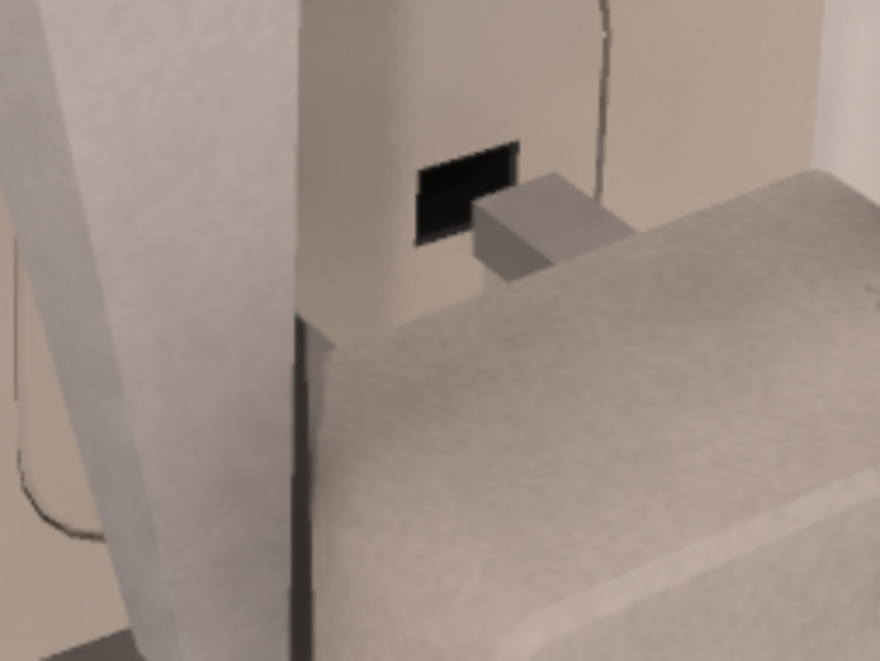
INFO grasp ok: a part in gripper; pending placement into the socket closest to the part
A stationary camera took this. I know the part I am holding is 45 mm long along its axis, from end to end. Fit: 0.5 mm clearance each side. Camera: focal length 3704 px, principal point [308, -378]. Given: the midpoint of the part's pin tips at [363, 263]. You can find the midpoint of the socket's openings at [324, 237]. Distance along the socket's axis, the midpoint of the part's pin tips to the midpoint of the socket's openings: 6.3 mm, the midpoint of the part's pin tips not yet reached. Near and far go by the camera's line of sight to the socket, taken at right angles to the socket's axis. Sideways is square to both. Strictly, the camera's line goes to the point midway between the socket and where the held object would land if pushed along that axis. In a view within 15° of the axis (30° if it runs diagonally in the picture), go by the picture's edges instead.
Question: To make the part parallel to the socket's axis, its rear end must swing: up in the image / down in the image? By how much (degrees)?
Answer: 0 degrees
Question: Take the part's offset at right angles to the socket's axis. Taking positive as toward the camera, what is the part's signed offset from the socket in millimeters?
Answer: +2.1 mm
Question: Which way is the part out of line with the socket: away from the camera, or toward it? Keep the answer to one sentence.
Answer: It is out of line toward the camera.
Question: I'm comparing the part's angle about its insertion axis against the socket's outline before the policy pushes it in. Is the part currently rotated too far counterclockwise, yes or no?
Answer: Yes.
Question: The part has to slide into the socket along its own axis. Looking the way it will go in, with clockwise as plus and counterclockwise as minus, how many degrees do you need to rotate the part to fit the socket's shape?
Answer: +3°
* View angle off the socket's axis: 44 degrees
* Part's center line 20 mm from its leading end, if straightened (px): [555, 420]
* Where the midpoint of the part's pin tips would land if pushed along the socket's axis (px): [308, 218]
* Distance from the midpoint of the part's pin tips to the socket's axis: 2.1 mm
